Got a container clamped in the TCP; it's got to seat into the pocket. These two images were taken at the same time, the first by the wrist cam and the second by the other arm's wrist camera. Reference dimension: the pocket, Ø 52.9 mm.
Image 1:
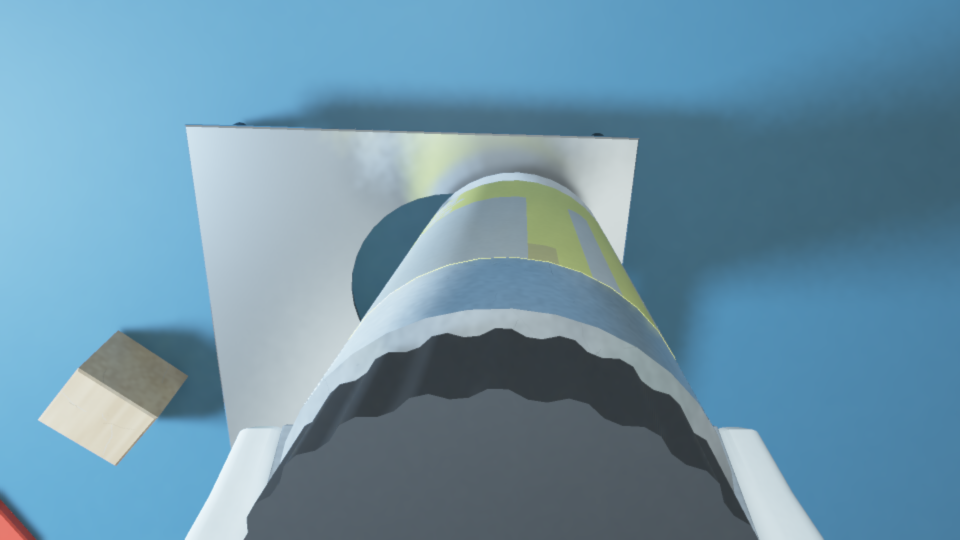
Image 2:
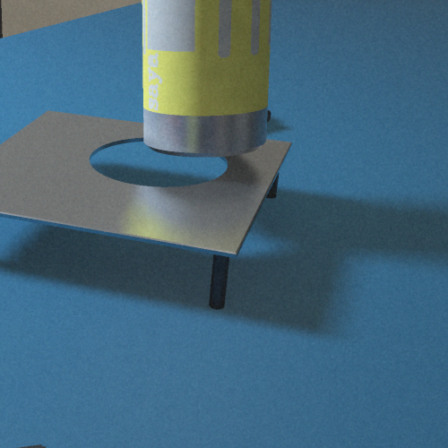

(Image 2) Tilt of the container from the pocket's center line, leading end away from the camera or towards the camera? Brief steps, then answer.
Leading end at [204, 145]
50 mm back along its center line: [206, 9]
If it were straight, that would be at [215, 11]
The difference has a component of 3.7 px away from the camera
At about 0.55 px/mm, that's 3.7 / 0.55 = 6.7 mm
Its back end leans asin(6.7 / 50) = 8° that way, so its leading end points towards the camera
Answer: Towards
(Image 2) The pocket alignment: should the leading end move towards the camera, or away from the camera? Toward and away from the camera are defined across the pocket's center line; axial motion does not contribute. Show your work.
Image 2: leading end at [204, 145], pocket at [158, 160]
Image 1: leading end at [513, 264], pocket at [452, 290]
Let g be the gap along the axis, d the offset away from image 2's camera, and s the offset to the right in image 2
s ≈ 17.2 mm
In image 2 it looks 6.6 mm out along the axis: 0.94 g + 0.35 d - 0.01 s = 6.6
In image 1 it looks -7.1 mm out along the axis: 0.41 g - 0.88 d - 0.23 s = -7.1
Solving: g = 5.0 mm, d = 5.9 mm
Answer: Towards
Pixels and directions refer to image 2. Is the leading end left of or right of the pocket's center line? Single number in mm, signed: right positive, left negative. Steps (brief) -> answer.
Leading end at [204, 145], pocket at [158, 160]
Gap along the axis ≈ 5.0 mm
Pushed straight in, it lands at [203, 157]
Its miss has a component of 44.9 px right
Scale that way ≈ 2.61 px/mm
Offset = 44.9 / 2.61 = 17.2 mm
Answer: 17.2
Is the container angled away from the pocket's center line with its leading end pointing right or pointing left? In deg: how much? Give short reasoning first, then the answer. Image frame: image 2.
Leading end at [204, 145]
50 mm back along its center line: [206, 9]
If it were straight, that would be at [215, 11]
The difference has a component of 8.7 px left
At about 2.8 px/mm, that's 8.7 / 2.8 = 3.1 mm
Its back end leans asin(3.1 / 50) = 4° that way, so its leading end points right
Answer: Right, 4°
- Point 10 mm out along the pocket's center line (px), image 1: [451, 307]
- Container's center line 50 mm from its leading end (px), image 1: [509, 339]
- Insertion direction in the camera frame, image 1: [-0.03, -0.38, 0.92]
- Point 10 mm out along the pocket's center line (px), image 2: [159, 135]
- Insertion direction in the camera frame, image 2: [-0.01, 0.88, 0.47]
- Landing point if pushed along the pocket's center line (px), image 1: [512, 256]
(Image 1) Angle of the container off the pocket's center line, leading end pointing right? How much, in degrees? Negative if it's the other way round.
5
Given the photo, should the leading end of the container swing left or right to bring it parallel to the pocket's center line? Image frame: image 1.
Left
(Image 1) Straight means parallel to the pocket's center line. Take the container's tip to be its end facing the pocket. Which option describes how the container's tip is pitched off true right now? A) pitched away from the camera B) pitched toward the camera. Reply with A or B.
A
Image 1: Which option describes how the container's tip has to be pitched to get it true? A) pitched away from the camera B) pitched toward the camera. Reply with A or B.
B
